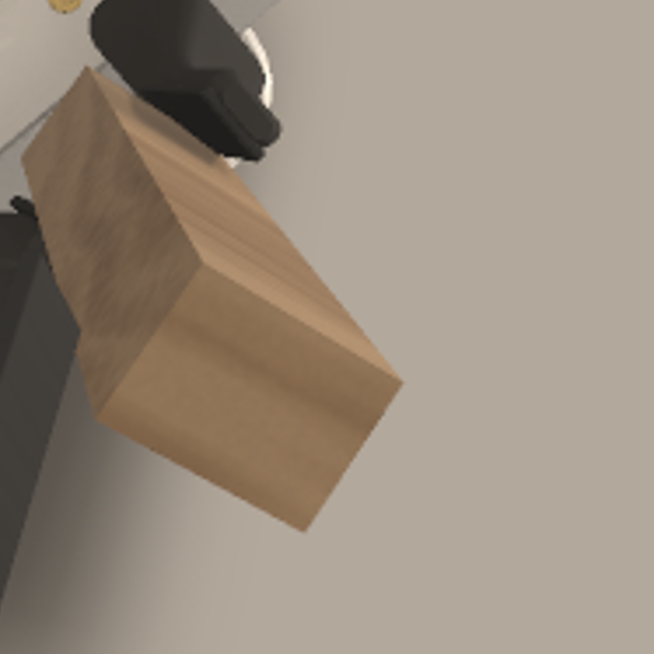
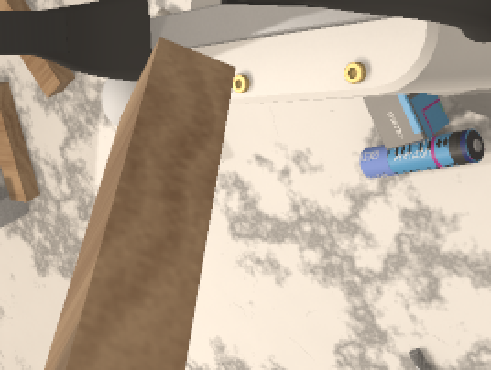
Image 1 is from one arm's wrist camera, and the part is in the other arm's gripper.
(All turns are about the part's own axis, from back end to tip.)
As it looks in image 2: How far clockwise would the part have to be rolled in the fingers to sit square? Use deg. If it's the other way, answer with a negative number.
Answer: -17

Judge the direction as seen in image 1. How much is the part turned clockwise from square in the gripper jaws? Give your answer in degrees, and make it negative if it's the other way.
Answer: -17

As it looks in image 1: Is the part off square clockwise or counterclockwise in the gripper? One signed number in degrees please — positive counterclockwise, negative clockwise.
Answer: 17
